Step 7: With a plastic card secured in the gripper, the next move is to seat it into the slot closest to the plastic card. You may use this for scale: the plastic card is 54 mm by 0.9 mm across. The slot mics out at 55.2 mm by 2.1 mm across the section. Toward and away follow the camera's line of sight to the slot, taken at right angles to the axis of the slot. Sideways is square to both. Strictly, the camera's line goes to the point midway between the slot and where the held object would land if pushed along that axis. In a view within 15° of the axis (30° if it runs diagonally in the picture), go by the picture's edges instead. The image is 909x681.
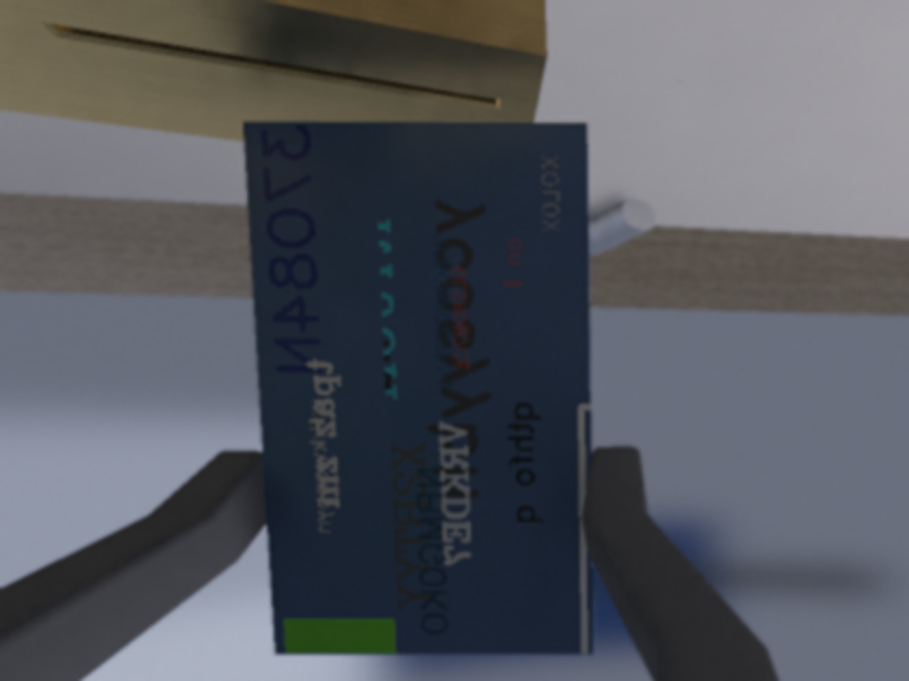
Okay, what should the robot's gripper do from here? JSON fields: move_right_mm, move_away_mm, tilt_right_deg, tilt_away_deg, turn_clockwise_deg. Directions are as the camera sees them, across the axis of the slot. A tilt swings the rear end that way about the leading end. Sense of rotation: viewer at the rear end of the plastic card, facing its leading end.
{"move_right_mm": -15.6, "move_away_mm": -0.1, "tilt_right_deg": 1, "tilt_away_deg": 1, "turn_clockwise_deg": 19}
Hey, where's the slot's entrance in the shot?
[298, 71]
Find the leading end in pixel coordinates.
[416, 122]
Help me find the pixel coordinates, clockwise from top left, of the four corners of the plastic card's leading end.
[251, 120], [578, 121], [579, 125], [255, 123]
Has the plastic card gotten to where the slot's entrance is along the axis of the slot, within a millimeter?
no
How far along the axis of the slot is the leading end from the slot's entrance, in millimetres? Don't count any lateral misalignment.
3.7 mm
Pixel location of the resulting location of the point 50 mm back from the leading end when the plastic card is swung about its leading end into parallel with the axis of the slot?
[435, 441]
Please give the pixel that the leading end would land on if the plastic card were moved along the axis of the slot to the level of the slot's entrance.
[414, 97]
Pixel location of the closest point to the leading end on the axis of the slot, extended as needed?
[300, 98]
